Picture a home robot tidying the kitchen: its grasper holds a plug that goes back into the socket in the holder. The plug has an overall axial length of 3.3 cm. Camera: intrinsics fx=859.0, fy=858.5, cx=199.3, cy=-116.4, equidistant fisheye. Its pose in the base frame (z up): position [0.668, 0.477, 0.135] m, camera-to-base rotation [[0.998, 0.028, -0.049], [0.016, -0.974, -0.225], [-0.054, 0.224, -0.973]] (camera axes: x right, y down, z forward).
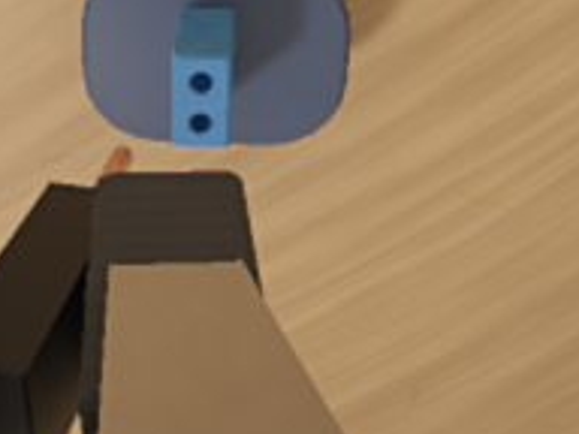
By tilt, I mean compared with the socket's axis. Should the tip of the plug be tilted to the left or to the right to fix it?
The tip should be tilted to the left.
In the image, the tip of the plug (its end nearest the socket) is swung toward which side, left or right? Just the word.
right
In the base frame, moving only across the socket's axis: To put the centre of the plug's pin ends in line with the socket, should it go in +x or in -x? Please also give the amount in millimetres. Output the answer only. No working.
+x, 6 mm
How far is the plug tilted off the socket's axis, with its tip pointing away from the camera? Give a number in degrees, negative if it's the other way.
2
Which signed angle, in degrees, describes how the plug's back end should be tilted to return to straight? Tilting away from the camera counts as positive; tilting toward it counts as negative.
+2°
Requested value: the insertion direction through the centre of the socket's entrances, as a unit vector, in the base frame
[0.00, 0.00, -1.00]
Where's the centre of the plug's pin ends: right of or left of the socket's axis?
left
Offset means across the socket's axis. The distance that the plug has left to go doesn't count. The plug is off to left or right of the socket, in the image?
Left
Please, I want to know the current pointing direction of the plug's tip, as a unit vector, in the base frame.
[0.12, -0.05, -0.99]
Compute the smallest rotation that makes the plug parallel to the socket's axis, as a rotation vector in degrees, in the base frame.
[3, 7, 0]
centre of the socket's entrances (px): (201, 104)
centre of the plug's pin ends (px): (124, 179)
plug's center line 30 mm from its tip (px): (6, 392)
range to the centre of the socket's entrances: 9.5 cm
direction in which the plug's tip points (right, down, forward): [0.18, -0.17, 0.97]
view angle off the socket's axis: 28°
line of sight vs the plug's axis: 33°
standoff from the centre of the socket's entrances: 16 mm
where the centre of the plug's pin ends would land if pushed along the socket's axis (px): (143, 100)
